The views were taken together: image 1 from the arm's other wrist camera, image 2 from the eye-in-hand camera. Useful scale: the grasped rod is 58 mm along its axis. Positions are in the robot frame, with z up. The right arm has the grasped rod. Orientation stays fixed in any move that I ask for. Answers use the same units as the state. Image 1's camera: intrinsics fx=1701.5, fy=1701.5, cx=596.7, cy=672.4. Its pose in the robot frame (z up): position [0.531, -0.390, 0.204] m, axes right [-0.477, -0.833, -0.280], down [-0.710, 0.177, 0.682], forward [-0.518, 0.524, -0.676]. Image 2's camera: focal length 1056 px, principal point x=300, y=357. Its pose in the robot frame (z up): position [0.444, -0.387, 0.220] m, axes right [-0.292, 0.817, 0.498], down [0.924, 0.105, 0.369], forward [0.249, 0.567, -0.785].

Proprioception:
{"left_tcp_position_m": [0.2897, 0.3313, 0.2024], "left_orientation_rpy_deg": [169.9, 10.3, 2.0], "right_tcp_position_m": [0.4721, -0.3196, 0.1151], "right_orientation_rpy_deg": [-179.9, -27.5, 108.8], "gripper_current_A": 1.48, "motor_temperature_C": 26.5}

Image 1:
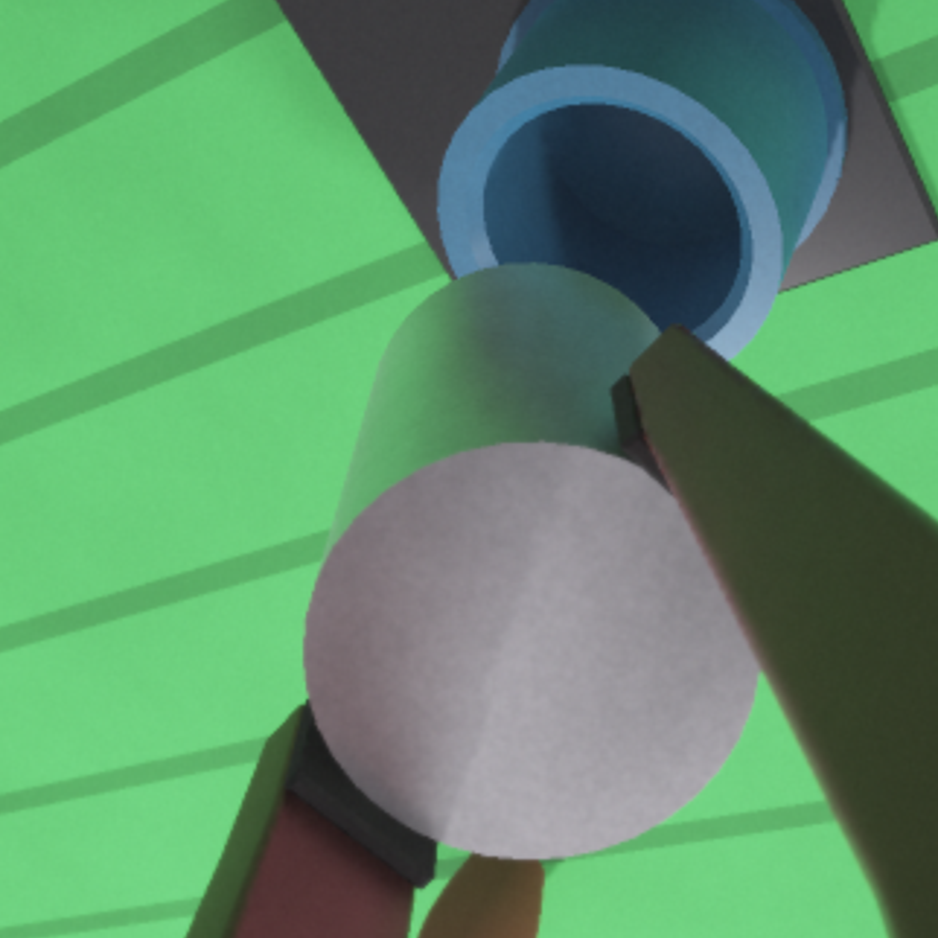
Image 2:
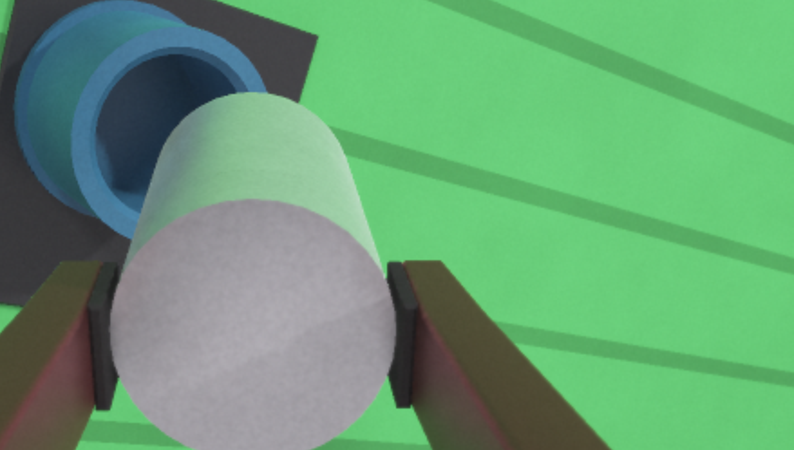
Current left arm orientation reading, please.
[169.9, 10.3, 2.0]

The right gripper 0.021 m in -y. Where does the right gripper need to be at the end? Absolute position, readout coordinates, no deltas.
[0.4721, -0.3406, 0.1151]

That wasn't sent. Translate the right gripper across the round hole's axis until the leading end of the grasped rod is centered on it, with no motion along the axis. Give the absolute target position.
[0.4712, -0.3150, 0.1151]
